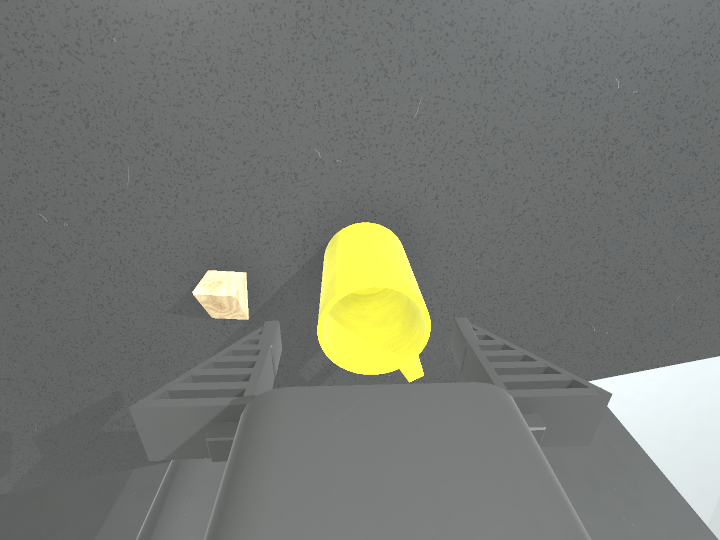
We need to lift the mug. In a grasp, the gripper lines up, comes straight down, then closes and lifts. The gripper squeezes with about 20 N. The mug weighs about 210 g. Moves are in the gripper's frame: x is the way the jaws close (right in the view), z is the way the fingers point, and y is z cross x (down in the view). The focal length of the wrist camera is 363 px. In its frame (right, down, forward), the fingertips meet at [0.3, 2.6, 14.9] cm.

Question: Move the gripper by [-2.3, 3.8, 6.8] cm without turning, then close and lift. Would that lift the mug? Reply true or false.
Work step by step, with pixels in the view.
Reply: Open fingertips: [263, 318] and [377, 316]
Their height above the table: 9.1 cm
Way in: clear.
The fingers overlap it by 0.9 cm from their tips.
Width at the pads: 0.5 cm
Once gripped, the pads press on it about 10° from head-on.
Weight: about 210 g
Center of mass: [372, 292], 3.7 cm horizontally from the middle of where it's gripped
The pads can hold that.
Answer: true
